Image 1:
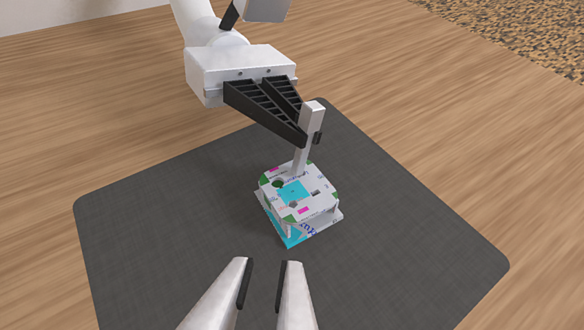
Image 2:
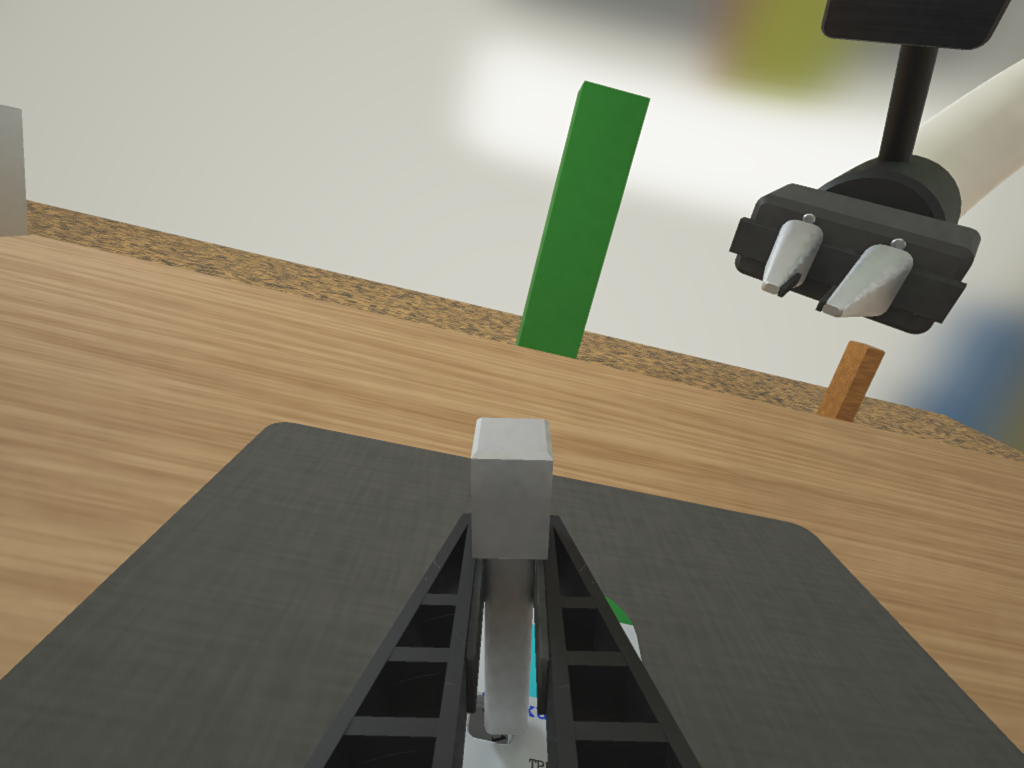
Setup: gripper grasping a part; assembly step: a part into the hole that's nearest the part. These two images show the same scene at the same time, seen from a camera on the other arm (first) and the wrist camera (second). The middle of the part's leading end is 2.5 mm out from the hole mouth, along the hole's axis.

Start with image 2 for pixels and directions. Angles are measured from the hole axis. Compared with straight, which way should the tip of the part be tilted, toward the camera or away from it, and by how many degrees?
Toward the camera, 4°
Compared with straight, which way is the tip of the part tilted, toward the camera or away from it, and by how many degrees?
Away from the camera, 4°
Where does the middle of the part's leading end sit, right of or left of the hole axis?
right
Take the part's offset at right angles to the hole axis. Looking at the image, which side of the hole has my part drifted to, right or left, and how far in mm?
Right, 3 mm
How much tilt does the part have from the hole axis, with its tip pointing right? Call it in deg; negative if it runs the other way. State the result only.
11
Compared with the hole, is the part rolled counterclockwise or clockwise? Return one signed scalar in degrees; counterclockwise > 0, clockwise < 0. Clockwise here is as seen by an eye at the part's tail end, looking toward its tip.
3
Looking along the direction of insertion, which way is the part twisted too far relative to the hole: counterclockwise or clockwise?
counterclockwise
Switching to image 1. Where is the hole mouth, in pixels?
[299, 172]
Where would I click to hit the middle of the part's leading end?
[296, 172]
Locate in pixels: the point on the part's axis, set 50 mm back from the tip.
[307, 131]
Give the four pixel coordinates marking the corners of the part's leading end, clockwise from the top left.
[290, 170], [298, 167], [303, 173], [295, 176]
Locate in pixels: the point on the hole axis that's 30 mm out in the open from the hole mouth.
[300, 151]
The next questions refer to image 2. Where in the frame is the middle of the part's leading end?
[506, 712]
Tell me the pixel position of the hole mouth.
[491, 717]
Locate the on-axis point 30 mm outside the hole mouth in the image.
[520, 628]
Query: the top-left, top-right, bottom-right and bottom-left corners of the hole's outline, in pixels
[473, 692], [514, 701], [511, 744], [467, 735]
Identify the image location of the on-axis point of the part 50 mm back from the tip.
[510, 547]
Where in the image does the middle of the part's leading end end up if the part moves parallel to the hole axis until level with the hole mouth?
[504, 719]
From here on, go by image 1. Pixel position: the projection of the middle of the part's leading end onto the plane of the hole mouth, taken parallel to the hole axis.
[296, 173]
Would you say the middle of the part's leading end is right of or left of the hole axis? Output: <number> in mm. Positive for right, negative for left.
-3
